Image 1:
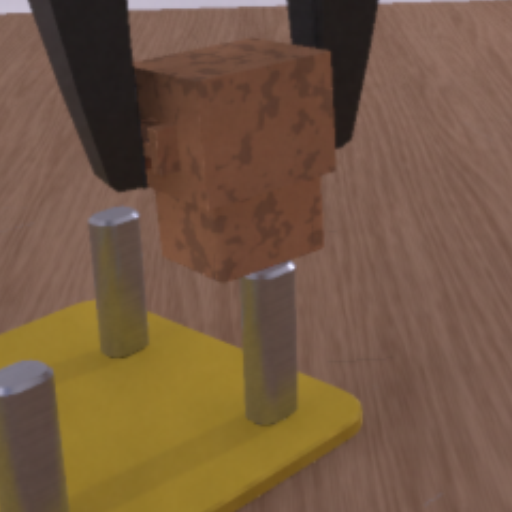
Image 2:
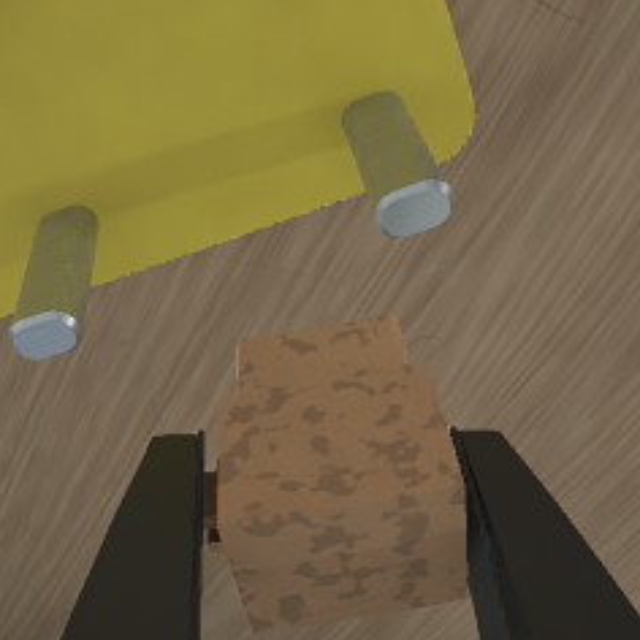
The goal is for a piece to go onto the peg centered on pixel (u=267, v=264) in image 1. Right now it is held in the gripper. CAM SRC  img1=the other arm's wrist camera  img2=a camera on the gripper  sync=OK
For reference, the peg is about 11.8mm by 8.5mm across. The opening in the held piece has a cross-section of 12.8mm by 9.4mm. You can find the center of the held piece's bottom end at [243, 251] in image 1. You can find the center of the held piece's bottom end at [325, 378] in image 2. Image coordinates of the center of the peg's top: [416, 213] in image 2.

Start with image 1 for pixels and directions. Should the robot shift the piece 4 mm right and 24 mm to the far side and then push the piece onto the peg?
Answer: No. Tilt the piece's rear end 3° right, pivoting on its leading end. Turn it 9° counterclockwise, as seen from its rear end. Then make that move, and guide it straight on.
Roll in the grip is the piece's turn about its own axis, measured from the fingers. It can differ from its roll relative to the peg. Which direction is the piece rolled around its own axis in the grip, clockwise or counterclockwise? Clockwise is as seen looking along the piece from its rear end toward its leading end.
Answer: counterclockwise
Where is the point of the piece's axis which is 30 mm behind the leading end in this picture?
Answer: [228, 81]
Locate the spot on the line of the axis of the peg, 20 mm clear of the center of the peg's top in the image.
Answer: [264, 167]
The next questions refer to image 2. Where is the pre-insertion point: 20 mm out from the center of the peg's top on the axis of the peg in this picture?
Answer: [451, 295]
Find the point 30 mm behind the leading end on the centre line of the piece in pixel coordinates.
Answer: [348, 541]
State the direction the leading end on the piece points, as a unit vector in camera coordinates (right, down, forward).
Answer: [0.02, -0.46, 0.89]
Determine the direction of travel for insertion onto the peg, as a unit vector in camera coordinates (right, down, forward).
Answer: [-0.02, -0.49, 0.87]
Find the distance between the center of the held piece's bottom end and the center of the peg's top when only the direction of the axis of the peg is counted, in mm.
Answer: 12 mm
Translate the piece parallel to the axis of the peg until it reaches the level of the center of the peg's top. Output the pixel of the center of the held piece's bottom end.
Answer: [314, 325]
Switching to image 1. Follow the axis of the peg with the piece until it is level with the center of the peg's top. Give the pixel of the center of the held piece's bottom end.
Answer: [245, 315]
